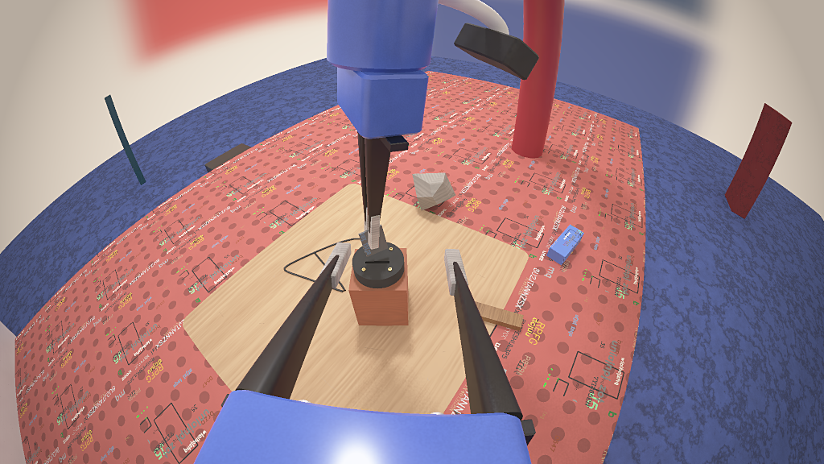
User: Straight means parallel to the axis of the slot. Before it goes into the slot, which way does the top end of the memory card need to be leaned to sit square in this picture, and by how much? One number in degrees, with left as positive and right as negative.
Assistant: -7°
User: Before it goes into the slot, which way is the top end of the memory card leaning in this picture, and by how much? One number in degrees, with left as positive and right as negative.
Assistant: 7°
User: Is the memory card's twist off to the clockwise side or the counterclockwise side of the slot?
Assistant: counterclockwise
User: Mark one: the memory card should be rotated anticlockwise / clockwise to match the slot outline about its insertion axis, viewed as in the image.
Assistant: clockwise
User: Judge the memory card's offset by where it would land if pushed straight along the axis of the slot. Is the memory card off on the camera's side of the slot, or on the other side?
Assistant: the other side
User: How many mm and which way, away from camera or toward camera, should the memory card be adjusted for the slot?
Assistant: 6.2 mm toward the camera.
